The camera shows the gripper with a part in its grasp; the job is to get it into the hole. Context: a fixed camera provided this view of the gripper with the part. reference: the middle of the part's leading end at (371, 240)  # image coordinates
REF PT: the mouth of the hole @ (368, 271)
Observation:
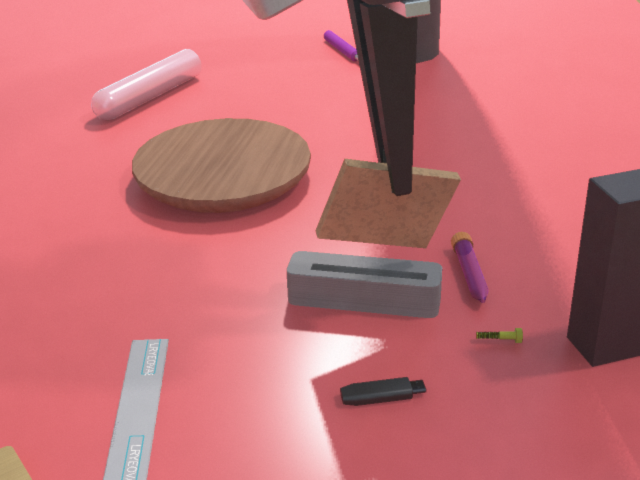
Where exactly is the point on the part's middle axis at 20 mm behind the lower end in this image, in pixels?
(384, 211)
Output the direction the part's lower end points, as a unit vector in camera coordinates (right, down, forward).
[-0.30, 0.73, 0.62]
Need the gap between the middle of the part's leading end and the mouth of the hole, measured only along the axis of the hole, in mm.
20.0
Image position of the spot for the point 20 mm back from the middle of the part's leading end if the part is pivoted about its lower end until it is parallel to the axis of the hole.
(371, 206)
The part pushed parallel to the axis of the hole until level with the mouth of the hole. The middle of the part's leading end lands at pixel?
(371, 271)
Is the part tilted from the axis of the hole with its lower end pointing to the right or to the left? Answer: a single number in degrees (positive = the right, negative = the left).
-19
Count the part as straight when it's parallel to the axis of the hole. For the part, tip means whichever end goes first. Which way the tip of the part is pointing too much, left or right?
It points too much to the left.
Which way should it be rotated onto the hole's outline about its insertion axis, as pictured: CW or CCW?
CW
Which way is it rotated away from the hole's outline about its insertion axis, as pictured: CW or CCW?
CCW
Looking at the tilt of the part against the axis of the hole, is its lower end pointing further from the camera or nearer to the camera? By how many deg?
7° further
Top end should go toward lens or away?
away
